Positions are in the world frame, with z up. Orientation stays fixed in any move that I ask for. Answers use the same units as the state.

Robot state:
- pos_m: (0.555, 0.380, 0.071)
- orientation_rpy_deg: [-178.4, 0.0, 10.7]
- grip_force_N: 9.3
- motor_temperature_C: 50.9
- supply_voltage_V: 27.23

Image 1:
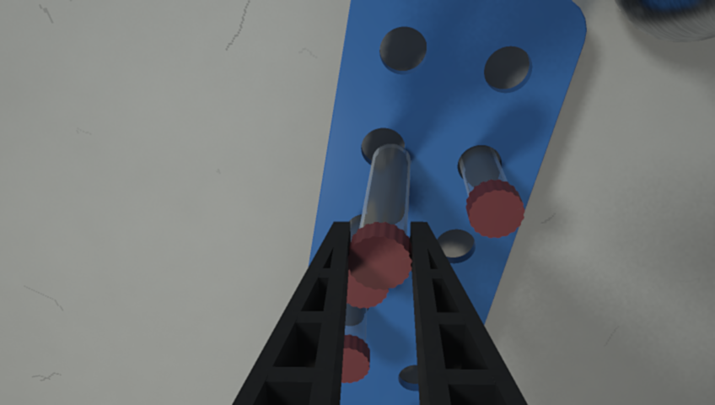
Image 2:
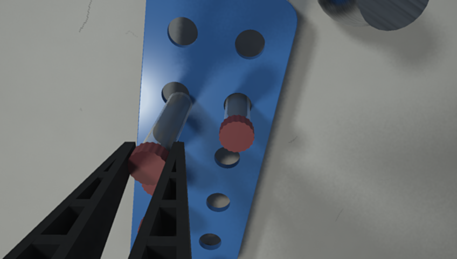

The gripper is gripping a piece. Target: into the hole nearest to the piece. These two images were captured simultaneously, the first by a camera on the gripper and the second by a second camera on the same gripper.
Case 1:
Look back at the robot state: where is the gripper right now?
(0.555, 0.380, 0.071)
